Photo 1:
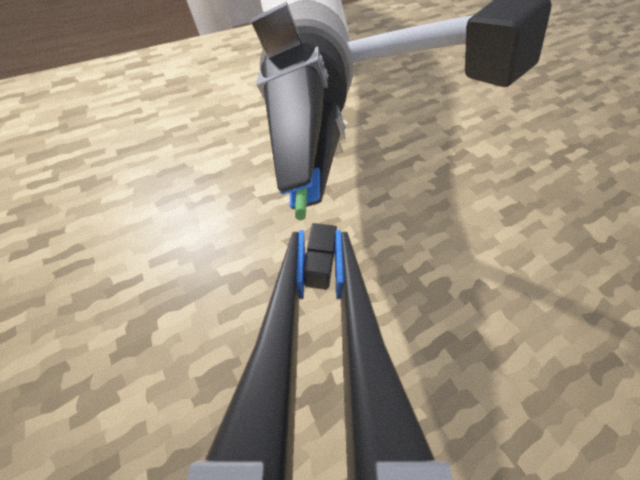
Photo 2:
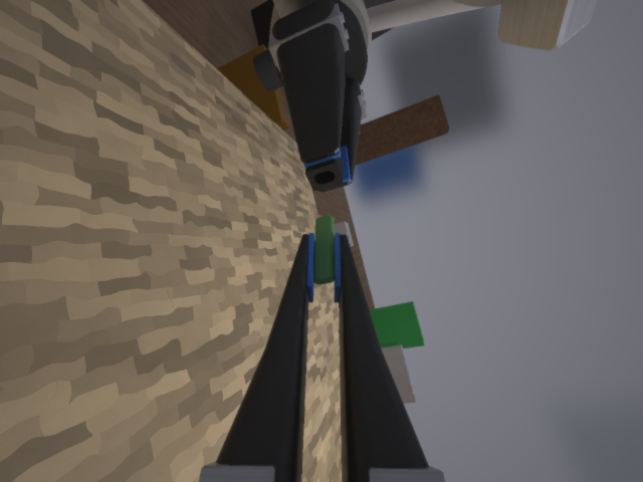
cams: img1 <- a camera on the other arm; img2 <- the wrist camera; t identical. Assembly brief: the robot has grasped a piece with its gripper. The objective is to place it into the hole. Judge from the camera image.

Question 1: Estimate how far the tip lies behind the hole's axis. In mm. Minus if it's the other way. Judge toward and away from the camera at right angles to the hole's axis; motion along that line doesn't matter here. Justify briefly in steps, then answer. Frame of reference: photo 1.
Photo 1: tip at [300, 215], hole at [324, 233]
Photo 2: tip at [324, 219], hole at [324, 177]
Let g be the gap along the axis, d the offset away from photo 1's camera, and s the offset to the right in photo 1
s ≈ -12.4 mm
In photo 1 it looks 6.7 mm out along the axis: 0.83 g - 0.55 d - 0.03 s = 6.7
In photo 2 it looks 0.7 mm across the axis (right is positive): -0.87 d - 0.5 s = 0.7
Solving: g = 11.8 mm, d = 6.3 mm
Answer: 6.3

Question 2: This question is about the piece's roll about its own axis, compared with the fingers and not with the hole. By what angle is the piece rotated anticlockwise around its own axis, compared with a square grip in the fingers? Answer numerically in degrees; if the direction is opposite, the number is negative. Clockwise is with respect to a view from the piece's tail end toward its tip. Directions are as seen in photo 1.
27

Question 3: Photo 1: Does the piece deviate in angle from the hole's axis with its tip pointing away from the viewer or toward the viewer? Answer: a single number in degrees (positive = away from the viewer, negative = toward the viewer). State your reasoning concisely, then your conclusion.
Tip at [300, 215]
10 mm back along its center line: [301, 200]
If it were straight, that would be at [304, 199]
The difference has a component of 0.8 px away from the viewer
At about 1.27 px/mm, that's 0.8 / 1.27 = 0.6 mm
Its tail end leans asin(0.6 / 10) = 3° that way, so its tip points toward the viewer
Answer: -3

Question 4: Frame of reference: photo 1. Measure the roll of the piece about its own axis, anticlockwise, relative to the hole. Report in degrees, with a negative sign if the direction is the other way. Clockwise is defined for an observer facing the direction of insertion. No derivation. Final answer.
6

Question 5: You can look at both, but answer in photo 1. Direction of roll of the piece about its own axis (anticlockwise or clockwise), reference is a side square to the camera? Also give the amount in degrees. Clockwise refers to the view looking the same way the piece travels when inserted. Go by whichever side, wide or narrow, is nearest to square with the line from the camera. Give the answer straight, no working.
1° anticlockwise

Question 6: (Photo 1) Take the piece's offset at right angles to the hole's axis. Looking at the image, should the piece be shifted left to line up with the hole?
No

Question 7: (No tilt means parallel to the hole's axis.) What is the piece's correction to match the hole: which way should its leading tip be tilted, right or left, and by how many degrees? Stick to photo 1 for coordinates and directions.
Left, 8 degrees

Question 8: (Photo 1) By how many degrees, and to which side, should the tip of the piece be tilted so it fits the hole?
8° to the left
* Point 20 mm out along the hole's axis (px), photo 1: [330, 199]
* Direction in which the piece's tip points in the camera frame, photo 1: [0.00, 0.82, -0.58]
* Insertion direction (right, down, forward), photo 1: [-0.15, 0.83, -0.53]
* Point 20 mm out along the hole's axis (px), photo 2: [323, 208]
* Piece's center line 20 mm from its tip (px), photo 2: [324, 257]
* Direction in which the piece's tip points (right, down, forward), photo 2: [0.02, -0.84, 0.54]
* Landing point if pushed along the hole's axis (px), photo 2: [325, 202]
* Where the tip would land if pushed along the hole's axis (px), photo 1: [295, 235]

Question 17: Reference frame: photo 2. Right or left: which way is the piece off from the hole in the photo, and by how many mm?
Right, 0.7 mm

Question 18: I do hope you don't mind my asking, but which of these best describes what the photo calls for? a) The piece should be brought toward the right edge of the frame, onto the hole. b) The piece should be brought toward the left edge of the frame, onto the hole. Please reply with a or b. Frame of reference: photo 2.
b
